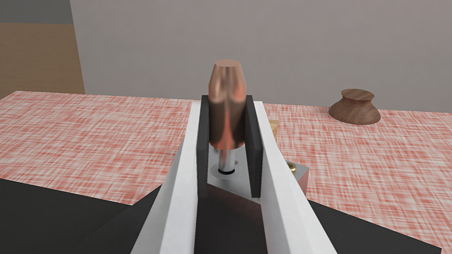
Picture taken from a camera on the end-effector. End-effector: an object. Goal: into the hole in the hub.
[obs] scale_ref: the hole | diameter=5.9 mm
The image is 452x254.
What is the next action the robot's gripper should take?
It's lined up and straight, so guide it straight in.
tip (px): (226, 169)
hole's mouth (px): (226, 170)
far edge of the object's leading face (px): (226, 166)
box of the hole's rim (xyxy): [217, 165, 234, 174]
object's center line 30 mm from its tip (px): (227, 87)
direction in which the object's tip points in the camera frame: [0.00, 0.90, 0.44]
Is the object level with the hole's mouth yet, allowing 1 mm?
yes
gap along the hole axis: 0 mm
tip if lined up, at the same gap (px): (226, 169)
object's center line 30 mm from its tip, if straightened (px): (227, 87)
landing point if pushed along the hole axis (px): (226, 170)
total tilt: 0.0°
